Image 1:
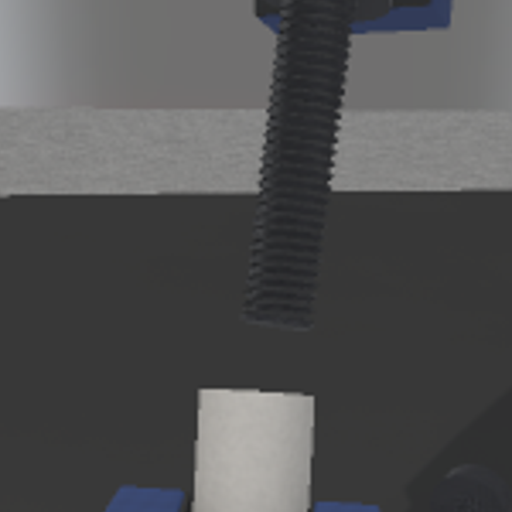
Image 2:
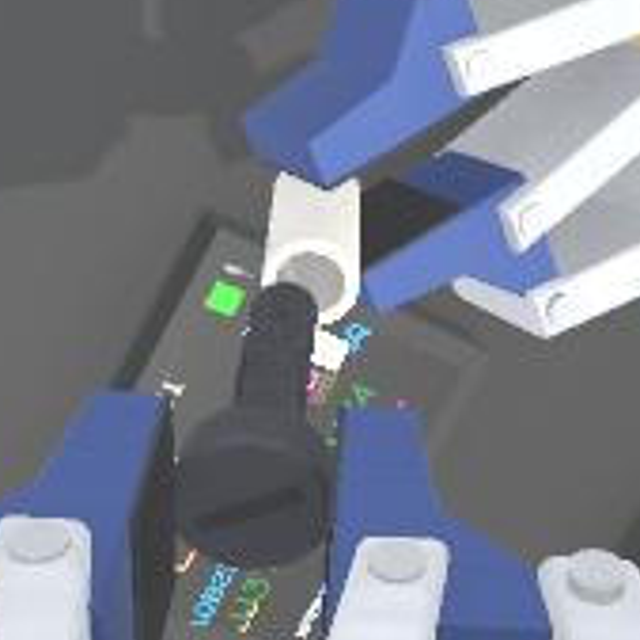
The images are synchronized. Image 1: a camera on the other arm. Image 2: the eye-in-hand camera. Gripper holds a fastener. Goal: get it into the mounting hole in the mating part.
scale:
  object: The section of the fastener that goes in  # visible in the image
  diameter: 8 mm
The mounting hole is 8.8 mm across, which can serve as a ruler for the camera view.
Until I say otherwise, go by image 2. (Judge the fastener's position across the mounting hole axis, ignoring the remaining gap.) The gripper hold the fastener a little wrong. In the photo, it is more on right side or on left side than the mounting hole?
Left side
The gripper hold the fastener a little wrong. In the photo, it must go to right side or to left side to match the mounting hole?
Right side
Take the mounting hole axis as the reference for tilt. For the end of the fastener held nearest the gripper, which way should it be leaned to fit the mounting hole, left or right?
right
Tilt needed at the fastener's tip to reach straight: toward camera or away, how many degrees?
Toward, 4°
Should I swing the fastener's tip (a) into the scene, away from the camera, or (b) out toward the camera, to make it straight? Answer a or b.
b
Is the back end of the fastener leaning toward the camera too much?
Yes
